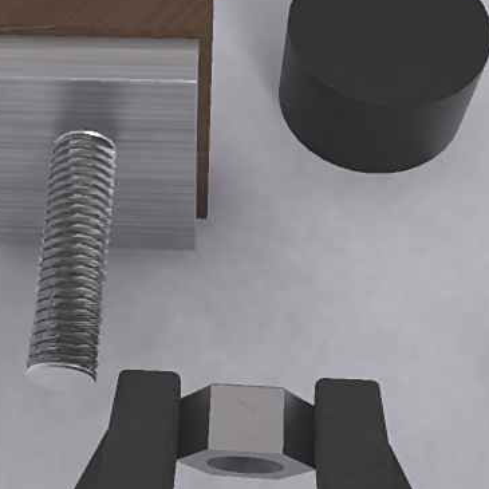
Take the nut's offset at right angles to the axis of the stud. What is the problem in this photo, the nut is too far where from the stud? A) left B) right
B
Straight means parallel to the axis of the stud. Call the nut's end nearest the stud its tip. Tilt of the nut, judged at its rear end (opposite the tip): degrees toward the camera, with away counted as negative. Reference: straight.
-3°
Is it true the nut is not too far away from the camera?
No
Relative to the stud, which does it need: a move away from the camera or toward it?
toward
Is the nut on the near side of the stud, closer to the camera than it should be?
No
